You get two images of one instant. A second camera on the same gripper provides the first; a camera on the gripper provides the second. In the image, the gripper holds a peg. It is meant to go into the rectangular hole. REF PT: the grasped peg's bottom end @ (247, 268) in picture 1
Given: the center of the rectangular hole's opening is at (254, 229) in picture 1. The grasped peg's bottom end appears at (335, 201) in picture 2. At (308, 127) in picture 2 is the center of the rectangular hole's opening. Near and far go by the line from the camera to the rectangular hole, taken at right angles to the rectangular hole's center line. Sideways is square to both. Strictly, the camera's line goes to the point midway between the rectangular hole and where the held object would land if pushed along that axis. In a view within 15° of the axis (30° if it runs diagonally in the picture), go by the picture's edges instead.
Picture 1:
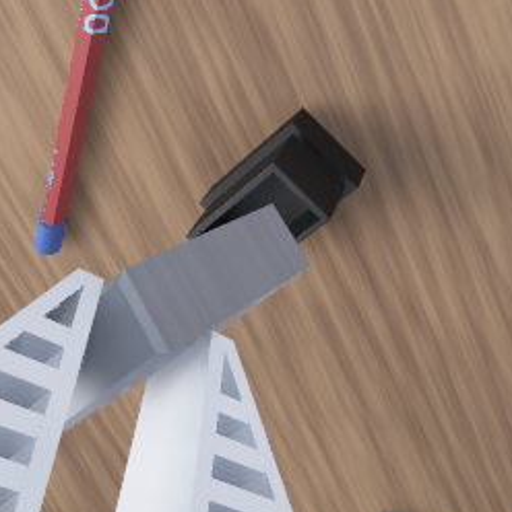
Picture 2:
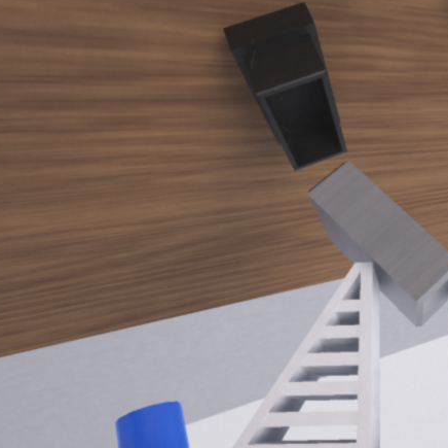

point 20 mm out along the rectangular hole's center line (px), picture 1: (218, 288)
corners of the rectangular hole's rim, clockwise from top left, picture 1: (193, 238), (273, 172), (320, 219), (237, 282)
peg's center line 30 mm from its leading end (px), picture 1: (133, 331)
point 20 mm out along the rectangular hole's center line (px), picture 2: (331, 186)
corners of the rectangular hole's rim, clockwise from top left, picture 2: (264, 97), (321, 77), (342, 151), (298, 167)
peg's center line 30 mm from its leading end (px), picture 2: (412, 275)
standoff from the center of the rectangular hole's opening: 19.5 mm
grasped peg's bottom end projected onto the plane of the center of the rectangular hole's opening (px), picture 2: (314, 147)
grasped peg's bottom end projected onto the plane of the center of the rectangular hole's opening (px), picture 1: (280, 211)
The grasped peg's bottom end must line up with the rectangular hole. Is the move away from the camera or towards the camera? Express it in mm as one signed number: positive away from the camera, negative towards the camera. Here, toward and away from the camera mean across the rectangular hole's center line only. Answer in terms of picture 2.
-8.5
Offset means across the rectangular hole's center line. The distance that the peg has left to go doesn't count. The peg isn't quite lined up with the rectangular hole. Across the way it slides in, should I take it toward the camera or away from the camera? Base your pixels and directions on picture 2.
toward
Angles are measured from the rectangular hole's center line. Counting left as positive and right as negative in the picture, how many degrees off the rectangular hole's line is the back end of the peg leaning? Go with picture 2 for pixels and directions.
-22°
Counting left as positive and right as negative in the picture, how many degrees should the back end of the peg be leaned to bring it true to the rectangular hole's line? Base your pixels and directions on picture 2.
22°
